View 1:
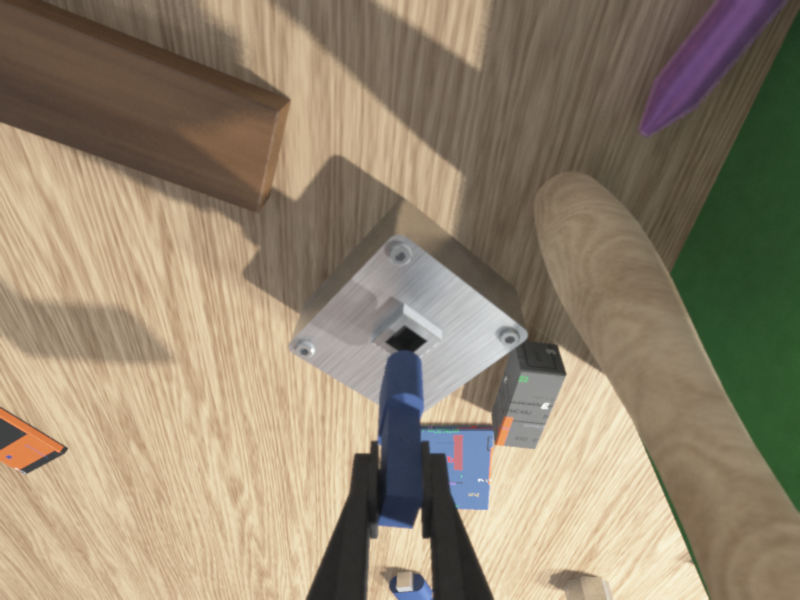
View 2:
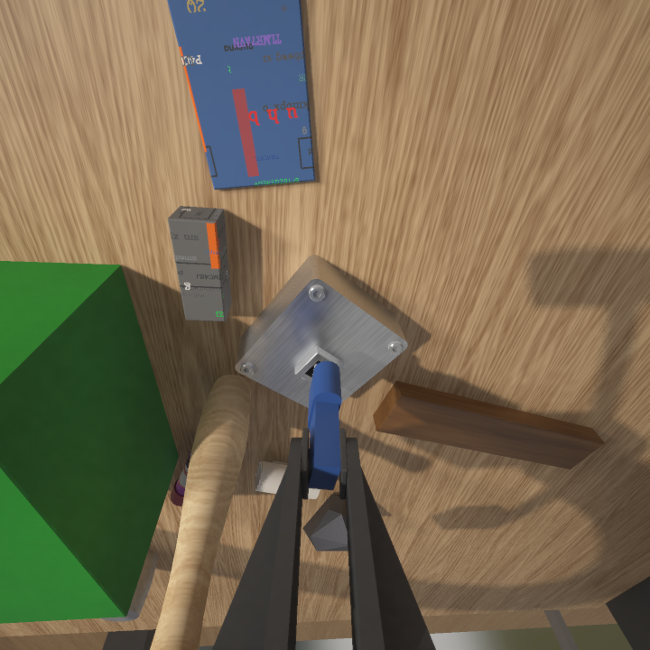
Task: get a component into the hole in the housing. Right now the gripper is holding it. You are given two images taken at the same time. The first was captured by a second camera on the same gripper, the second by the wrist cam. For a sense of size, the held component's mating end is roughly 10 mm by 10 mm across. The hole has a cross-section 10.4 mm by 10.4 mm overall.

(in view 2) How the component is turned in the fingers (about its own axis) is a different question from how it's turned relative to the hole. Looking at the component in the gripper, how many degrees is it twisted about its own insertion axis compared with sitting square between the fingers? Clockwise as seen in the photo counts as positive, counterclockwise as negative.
10°

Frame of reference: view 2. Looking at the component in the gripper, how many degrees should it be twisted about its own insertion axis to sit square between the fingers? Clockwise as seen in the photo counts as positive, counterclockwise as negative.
-10°

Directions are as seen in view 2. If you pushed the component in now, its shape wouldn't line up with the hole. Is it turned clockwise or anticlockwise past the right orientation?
It's turned anticlockwise past it.

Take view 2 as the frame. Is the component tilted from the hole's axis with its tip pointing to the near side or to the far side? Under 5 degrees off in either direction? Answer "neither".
neither

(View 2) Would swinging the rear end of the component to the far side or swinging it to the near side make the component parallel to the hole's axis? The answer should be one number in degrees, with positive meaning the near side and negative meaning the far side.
0

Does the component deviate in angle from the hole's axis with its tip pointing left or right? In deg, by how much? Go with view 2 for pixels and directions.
Right, 4 degrees

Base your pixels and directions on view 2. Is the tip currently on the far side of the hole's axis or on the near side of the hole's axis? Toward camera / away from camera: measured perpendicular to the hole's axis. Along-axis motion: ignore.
Near side

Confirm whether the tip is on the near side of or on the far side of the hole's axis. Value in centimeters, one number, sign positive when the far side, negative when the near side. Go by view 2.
-0.5
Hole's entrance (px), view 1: [406, 341]
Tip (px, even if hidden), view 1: [399, 367]
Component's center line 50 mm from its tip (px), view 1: [399, 510]
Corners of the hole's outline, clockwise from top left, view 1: [384, 342], [404, 324], [428, 341], [407, 357]
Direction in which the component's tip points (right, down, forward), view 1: [0.00, -0.58, 0.81]
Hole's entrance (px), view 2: [319, 371]
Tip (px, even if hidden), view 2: [324, 373]
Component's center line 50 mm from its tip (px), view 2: [324, 477]
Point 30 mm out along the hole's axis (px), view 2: [323, 422]
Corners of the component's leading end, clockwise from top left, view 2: [315, 364], [336, 366], [332, 381], [312, 379]
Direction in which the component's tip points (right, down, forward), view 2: [0.00, -0.58, 0.81]
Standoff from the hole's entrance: 0.7 cm
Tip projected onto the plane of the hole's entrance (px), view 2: [323, 363]
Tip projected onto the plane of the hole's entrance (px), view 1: [401, 353]
